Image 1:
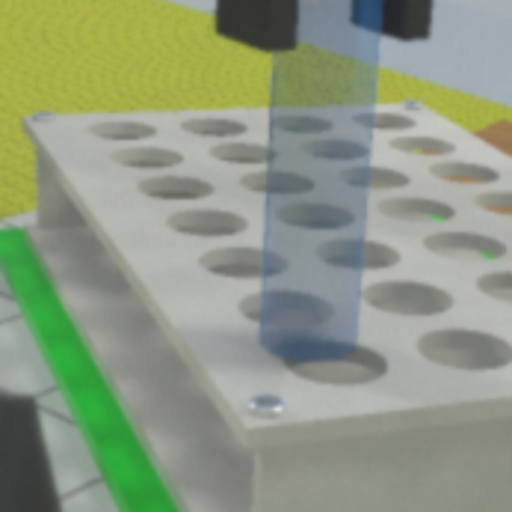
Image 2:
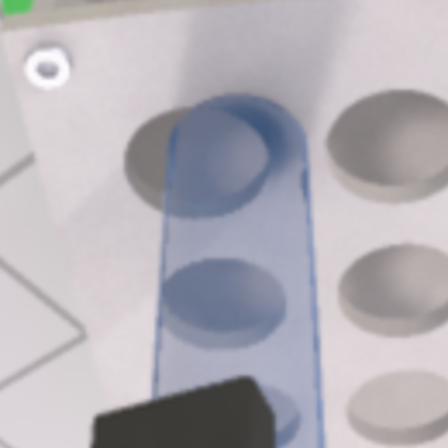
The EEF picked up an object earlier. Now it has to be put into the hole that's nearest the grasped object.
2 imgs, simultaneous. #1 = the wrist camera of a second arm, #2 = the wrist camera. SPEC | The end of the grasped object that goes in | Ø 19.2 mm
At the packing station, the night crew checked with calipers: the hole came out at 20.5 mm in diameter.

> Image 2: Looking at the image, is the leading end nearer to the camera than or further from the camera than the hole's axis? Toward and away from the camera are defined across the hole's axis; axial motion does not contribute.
nearer

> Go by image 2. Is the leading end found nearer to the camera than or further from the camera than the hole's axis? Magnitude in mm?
4.4 mm nearer

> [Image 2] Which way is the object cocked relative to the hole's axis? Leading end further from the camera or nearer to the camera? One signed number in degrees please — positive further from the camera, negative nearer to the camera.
0

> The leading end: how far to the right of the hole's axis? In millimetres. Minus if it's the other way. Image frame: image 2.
5.7
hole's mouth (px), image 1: (336, 362)
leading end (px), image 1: (307, 345)
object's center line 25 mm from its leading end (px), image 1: (315, 224)
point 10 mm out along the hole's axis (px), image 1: (339, 314)
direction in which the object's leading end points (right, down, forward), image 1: [-0.07, 0.92, 0.38]
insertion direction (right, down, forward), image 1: [-0.07, 0.92, 0.38]
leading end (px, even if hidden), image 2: (238, 146)
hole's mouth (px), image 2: (196, 165)
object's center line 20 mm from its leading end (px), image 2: (237, 243)
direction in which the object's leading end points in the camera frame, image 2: [0.00, -0.80, 0.60]
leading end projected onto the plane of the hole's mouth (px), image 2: (238, 141)
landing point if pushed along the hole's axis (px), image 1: (307, 351)

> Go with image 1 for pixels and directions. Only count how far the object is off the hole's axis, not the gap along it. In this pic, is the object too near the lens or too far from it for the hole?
Too far

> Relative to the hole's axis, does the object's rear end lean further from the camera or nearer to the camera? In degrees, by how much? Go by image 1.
0 deg
